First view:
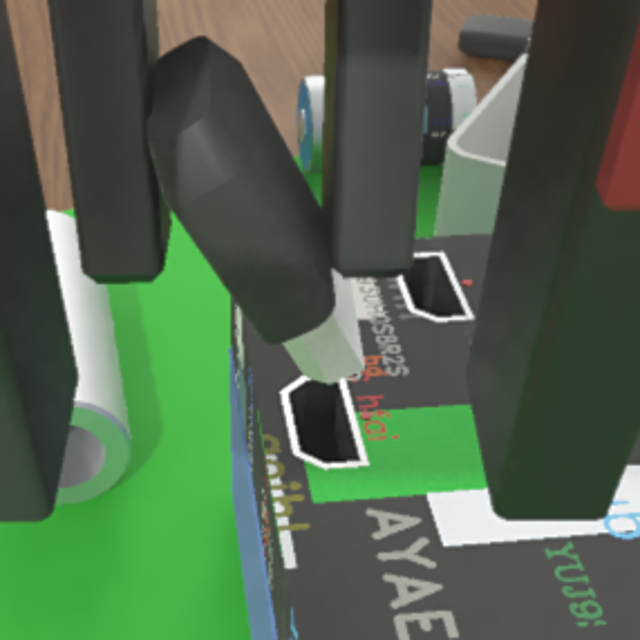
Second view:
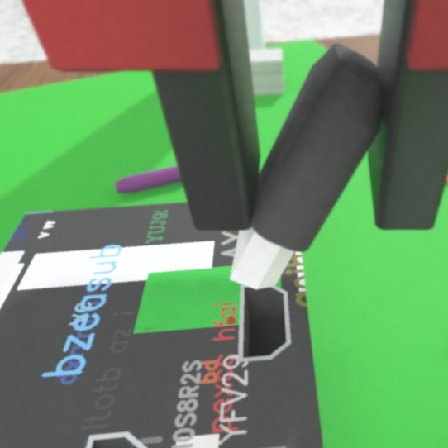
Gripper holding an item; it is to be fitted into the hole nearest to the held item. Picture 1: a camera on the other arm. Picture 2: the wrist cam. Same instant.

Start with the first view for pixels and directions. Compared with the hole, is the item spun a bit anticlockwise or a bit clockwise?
clockwise
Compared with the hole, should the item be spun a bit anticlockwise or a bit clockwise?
anticlockwise
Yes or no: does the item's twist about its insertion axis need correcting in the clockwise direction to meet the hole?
No
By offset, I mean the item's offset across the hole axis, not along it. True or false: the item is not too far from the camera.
True
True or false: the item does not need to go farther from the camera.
False
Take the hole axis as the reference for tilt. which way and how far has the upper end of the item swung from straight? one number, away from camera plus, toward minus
-10°
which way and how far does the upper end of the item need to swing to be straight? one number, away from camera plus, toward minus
+10°
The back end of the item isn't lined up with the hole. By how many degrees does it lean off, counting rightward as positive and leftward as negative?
-27°
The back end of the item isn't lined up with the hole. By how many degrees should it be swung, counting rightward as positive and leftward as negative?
+27°
